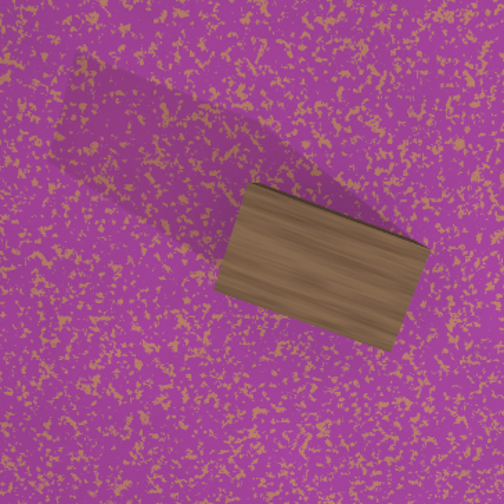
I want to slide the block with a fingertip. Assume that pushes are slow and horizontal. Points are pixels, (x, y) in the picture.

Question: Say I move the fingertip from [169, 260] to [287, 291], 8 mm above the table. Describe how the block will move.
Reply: It slides, and turns counterclockwise by about 25° (seen from above).
